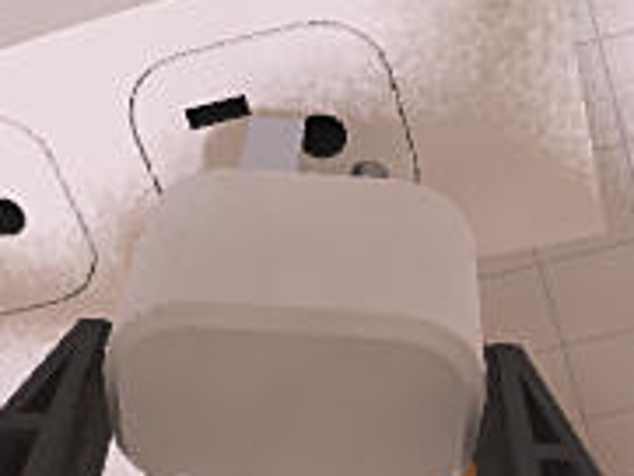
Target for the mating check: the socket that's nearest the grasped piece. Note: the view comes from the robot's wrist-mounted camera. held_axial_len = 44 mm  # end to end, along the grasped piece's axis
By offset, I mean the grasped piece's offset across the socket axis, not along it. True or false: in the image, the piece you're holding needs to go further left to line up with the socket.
True
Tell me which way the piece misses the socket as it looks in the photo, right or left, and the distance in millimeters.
Right, 5.8 millimeters
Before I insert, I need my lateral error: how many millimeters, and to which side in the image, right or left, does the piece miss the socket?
5.8 mm, right
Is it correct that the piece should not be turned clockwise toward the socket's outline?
Yes
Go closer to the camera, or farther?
Closer.
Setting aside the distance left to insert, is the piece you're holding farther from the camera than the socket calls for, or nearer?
Farther
